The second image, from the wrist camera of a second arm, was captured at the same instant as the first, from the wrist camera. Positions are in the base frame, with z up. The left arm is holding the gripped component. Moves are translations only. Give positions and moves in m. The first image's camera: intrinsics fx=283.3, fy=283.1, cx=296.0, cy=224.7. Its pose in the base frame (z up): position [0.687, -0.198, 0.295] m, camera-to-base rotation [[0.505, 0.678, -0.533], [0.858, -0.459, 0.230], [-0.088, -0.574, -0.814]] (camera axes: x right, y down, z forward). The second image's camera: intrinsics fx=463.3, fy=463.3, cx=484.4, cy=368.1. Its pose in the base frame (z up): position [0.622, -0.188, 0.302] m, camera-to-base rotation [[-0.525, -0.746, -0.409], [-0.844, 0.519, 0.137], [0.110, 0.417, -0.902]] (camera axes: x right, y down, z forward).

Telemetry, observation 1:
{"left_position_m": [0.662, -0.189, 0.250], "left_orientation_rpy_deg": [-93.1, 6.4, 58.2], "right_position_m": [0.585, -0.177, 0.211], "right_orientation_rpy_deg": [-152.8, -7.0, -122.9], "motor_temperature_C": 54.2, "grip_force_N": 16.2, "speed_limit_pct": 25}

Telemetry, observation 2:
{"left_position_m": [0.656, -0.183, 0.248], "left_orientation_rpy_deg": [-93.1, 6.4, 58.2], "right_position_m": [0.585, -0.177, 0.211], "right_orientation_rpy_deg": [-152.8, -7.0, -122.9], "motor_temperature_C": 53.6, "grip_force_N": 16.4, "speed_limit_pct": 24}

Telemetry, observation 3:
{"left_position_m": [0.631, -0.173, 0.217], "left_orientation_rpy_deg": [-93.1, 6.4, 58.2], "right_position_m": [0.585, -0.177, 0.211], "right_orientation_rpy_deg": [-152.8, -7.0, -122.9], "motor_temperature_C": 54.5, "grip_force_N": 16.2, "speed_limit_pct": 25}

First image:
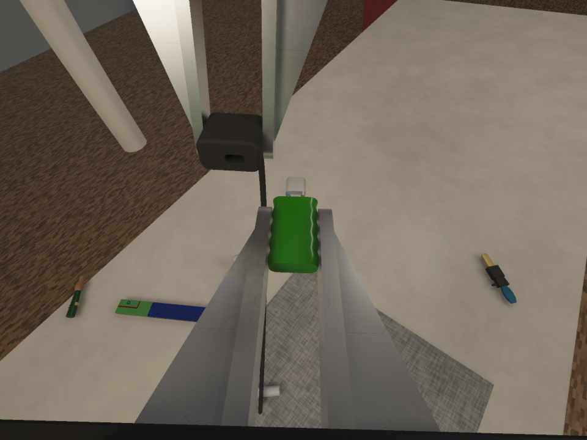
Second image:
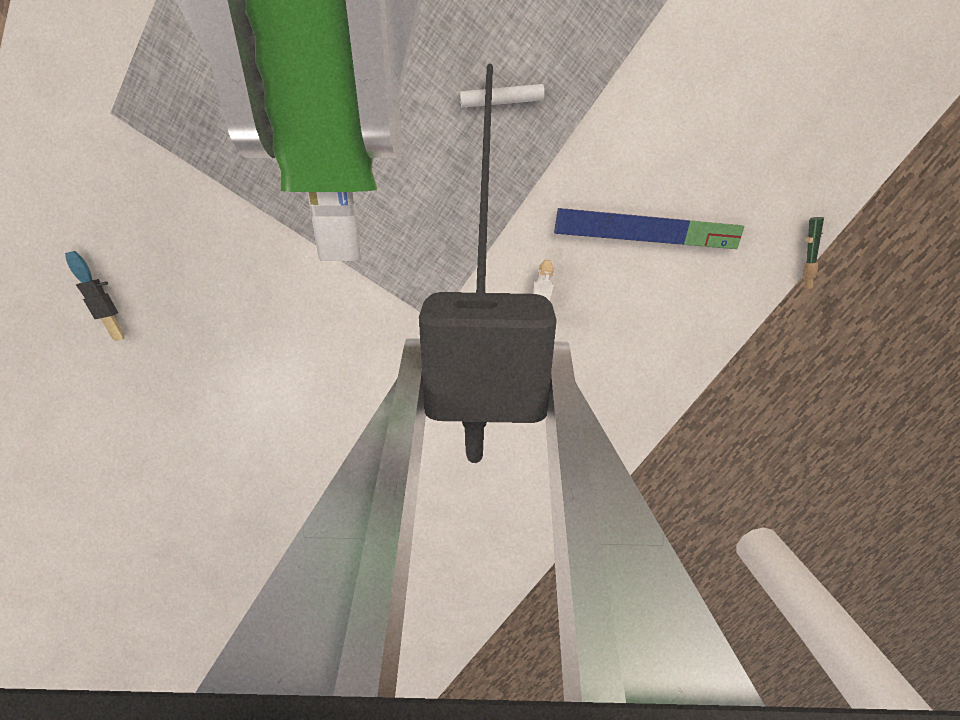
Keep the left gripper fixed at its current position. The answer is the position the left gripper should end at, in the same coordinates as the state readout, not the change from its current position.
[0.631, -0.173, 0.217]

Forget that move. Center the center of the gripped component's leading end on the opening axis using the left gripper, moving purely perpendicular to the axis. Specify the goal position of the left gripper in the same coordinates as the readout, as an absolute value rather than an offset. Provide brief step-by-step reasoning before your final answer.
Now at [0.631, -0.173, 0.217]
Move by [-0.013, -0.020, 0.006]
x: 0.631 - 0.013 = 0.618
y: -0.173 - 0.020 = -0.193
z: 0.217 + 0.006 = 0.223
Answer: [0.618, -0.193, 0.223]
